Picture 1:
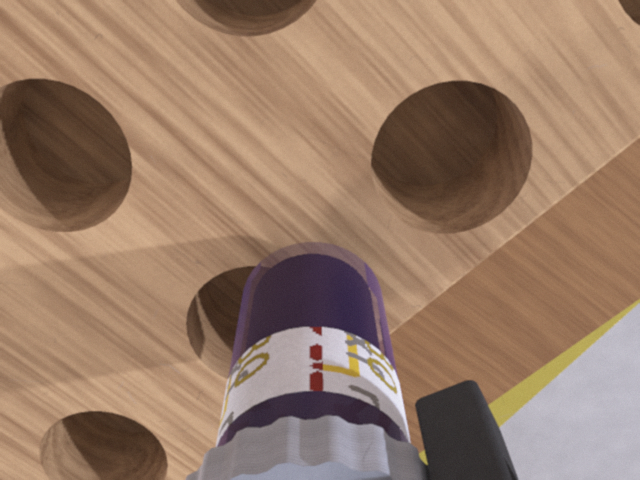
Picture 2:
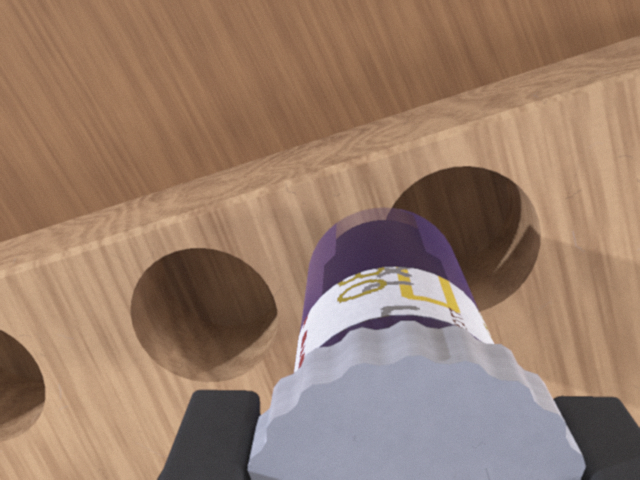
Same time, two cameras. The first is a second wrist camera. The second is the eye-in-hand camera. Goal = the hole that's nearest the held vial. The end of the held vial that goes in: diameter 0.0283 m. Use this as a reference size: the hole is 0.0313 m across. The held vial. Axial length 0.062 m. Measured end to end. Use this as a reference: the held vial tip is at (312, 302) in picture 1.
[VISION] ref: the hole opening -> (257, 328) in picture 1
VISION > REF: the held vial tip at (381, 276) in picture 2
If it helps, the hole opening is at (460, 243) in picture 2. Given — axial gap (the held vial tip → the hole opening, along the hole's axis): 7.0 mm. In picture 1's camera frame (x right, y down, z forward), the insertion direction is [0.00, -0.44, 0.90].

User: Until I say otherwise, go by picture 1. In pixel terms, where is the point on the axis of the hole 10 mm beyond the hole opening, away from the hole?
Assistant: (254, 355)

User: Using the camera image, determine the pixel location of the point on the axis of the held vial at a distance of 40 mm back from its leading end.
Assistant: (313, 441)

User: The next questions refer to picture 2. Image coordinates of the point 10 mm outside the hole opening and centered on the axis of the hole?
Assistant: (469, 261)

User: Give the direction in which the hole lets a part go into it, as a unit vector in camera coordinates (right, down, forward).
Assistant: [0.05, -0.34, 0.94]

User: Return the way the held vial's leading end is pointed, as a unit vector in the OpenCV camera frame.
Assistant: [0.05, -0.34, 0.94]

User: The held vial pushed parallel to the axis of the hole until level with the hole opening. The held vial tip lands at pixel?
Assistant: (380, 263)

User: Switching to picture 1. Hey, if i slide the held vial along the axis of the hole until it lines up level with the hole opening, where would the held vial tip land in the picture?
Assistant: (312, 284)

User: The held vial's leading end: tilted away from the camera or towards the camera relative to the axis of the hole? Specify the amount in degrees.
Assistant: 0°

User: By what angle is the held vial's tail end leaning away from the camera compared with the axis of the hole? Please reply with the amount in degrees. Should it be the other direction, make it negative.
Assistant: 0

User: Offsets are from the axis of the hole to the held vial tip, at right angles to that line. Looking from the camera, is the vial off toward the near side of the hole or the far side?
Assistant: Near side

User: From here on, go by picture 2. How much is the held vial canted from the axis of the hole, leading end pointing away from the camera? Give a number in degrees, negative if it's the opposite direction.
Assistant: 0

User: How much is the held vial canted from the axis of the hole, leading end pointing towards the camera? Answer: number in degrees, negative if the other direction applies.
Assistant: 0
